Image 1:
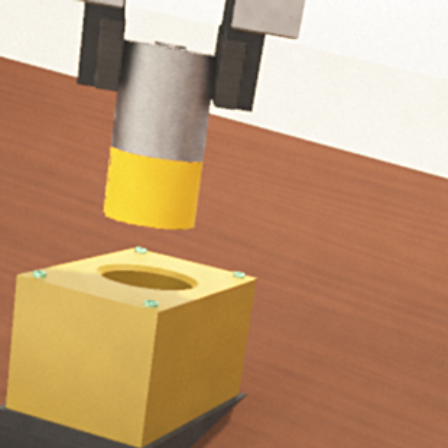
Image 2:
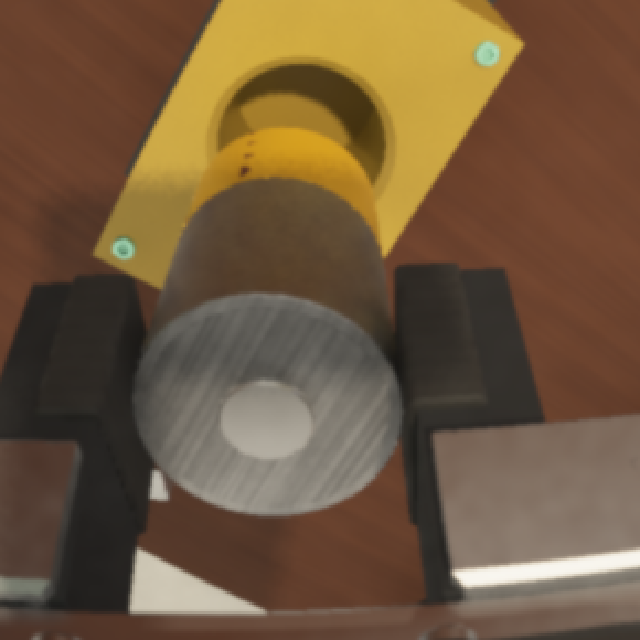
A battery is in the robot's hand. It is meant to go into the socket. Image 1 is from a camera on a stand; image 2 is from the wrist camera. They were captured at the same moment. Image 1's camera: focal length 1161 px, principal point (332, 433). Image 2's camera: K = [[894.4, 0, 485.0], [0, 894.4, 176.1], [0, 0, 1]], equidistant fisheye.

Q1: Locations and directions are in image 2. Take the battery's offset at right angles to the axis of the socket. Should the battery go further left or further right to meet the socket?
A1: right
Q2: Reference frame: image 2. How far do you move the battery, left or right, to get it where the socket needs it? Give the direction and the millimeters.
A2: 1.7 mm right
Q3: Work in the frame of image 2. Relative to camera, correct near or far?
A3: Near
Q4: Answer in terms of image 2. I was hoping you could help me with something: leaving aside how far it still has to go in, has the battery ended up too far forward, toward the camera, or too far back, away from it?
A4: back
